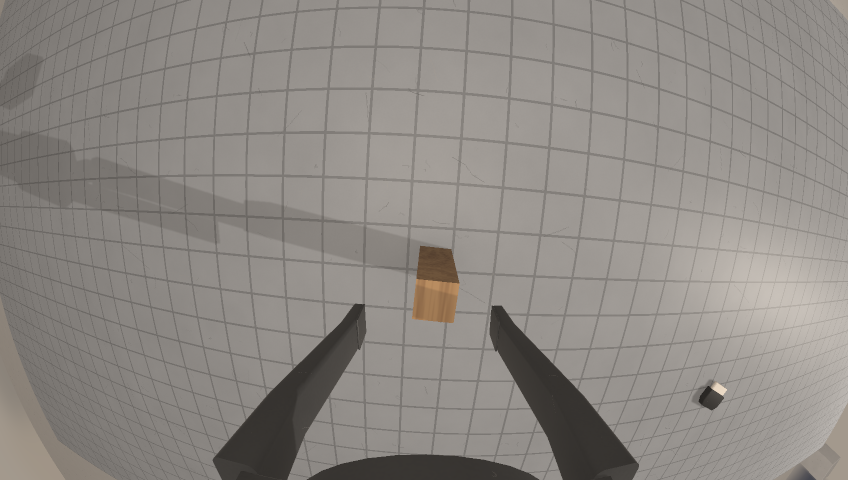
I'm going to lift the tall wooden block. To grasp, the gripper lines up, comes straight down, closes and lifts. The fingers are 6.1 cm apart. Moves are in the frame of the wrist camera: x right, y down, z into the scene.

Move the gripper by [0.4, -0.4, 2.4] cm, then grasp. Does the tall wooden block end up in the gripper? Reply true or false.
true
